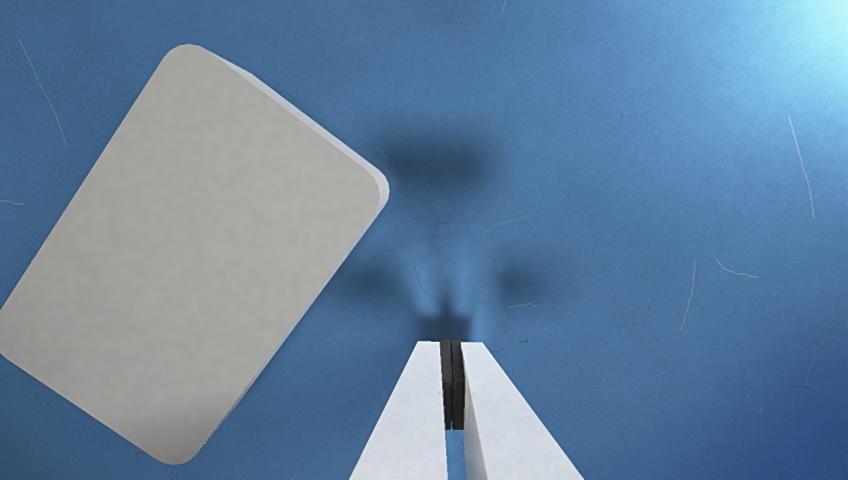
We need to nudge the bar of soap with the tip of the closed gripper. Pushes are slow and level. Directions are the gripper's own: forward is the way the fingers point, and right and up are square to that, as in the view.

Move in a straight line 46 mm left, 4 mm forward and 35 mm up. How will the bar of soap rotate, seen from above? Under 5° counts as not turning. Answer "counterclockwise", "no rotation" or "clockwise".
counterclockwise
